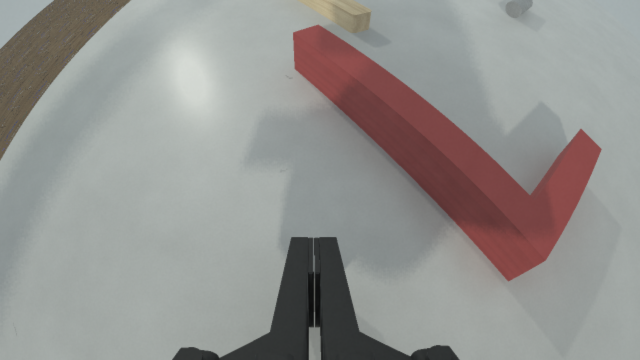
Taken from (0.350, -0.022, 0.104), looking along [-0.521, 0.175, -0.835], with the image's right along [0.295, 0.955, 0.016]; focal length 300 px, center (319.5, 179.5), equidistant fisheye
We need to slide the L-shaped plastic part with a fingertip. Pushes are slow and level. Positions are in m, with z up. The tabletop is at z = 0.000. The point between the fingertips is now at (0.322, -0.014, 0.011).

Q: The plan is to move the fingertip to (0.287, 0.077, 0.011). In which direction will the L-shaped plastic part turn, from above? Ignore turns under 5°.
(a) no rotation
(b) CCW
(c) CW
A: a

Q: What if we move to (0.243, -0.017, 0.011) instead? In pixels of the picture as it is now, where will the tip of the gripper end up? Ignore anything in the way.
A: (260, 104)
